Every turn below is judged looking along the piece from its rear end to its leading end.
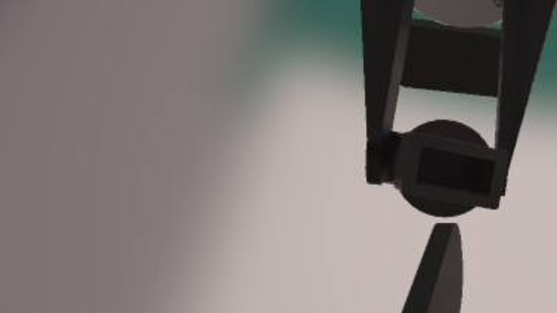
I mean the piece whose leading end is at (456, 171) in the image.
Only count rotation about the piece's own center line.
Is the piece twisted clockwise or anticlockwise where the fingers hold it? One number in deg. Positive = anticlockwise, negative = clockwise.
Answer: +6
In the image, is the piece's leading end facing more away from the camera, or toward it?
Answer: toward
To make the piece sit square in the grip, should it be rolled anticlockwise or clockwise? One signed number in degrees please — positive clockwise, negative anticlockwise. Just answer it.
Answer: +6
